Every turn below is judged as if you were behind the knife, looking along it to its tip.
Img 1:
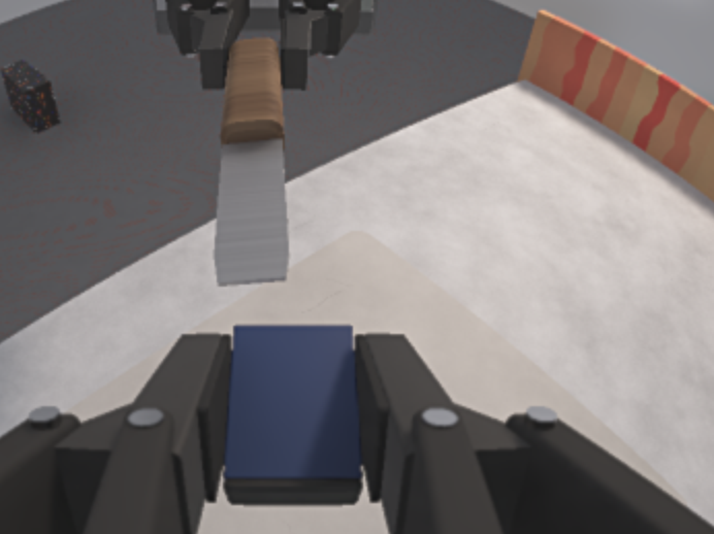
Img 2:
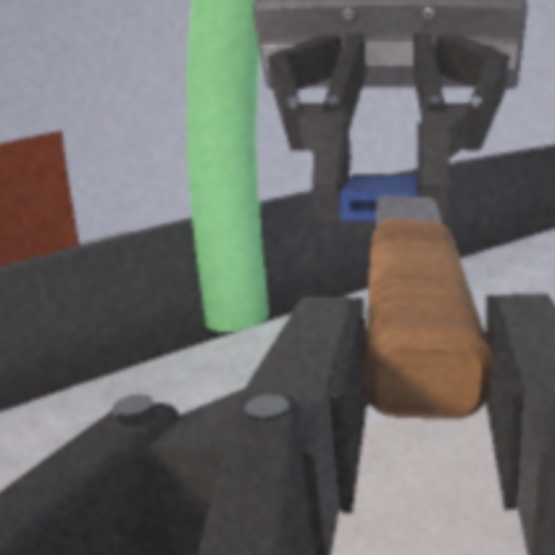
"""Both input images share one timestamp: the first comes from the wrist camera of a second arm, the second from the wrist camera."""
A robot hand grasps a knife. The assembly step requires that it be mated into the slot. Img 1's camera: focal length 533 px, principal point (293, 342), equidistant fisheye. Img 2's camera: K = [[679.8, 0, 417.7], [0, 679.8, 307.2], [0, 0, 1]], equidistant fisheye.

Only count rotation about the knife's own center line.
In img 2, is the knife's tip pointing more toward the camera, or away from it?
Away
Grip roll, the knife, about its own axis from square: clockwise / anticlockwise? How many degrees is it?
5° clockwise
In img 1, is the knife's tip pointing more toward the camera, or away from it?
Toward
